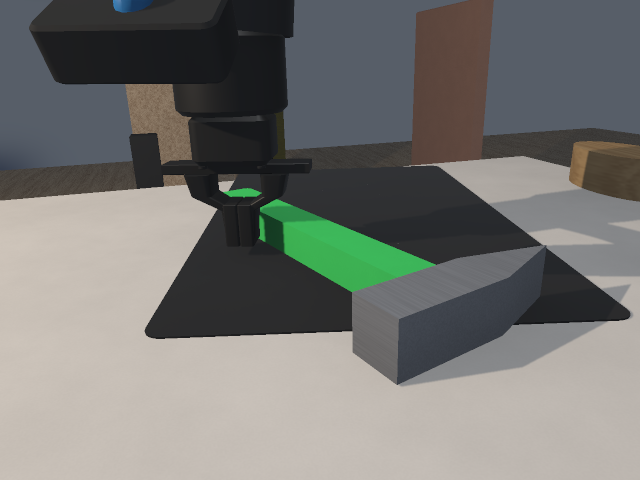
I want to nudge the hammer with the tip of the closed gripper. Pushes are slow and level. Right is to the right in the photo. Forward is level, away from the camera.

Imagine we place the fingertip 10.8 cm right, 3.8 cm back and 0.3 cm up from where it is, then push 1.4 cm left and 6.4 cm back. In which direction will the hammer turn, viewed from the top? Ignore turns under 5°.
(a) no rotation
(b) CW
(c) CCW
c
